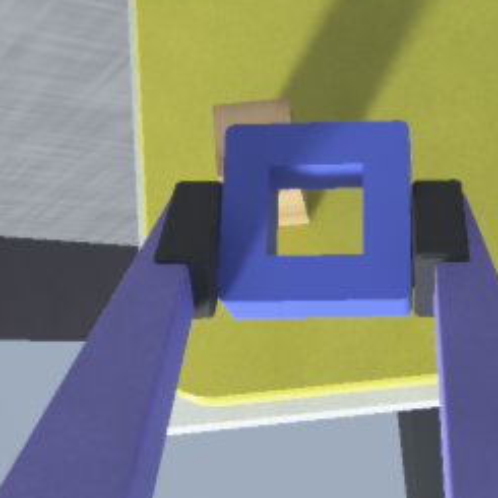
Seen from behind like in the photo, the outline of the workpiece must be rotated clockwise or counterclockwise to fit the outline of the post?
counterclockwise
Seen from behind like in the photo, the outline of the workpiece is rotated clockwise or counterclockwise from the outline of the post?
clockwise
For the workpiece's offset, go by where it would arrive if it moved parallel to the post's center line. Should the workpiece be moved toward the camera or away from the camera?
away from the camera
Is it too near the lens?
Yes
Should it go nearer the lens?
No
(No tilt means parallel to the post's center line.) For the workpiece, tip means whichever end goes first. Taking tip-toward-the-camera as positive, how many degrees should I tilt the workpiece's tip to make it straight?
-4 degrees
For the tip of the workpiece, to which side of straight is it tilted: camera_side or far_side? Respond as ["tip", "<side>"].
["tip", "camera_side"]
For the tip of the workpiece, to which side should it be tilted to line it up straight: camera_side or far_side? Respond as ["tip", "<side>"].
["tip", "far_side"]
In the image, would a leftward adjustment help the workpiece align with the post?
Yes
